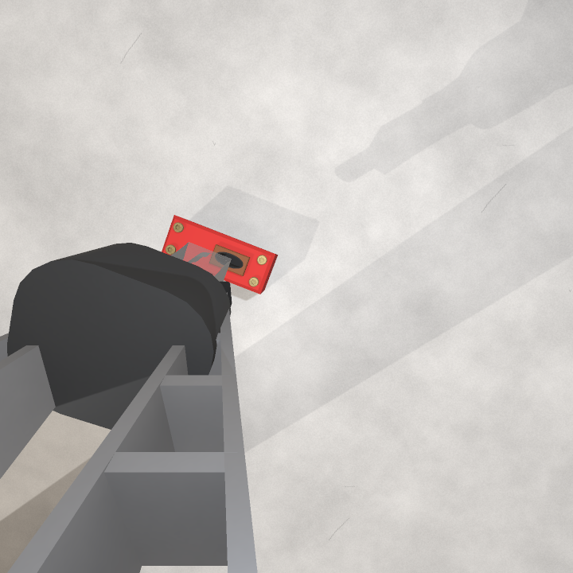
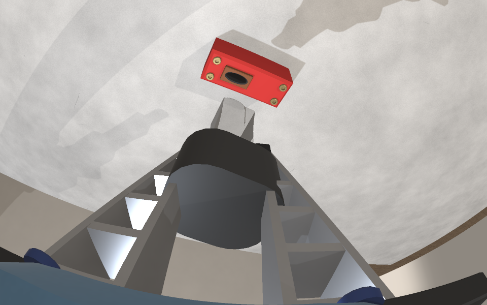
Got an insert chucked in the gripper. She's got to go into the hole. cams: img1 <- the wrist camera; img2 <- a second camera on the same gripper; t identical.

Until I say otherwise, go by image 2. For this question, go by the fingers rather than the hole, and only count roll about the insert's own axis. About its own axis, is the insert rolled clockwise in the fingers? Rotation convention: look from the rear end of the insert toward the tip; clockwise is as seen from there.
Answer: Yes

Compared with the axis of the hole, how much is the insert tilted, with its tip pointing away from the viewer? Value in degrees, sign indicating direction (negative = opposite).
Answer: 12

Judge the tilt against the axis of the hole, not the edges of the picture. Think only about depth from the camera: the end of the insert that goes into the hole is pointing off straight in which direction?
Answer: Away from the camera

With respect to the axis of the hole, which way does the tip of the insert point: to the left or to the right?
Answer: Right

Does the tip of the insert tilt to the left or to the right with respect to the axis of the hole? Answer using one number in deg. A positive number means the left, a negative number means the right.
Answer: -2
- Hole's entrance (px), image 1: (229, 260)
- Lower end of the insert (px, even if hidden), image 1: (214, 259)
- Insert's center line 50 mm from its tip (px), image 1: (172, 298)
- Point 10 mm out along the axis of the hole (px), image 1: (224, 260)
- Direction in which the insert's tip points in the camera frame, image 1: [0.00, -0.30, 0.95]
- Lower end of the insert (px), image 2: (234, 103)
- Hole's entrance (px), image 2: (236, 78)
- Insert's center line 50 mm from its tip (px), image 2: (227, 154)
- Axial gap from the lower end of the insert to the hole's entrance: 0.0288 m
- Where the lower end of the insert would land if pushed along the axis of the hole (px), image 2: (236, 78)
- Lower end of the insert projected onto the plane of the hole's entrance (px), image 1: (229, 260)

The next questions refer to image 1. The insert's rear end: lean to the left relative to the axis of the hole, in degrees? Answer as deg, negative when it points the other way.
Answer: -2
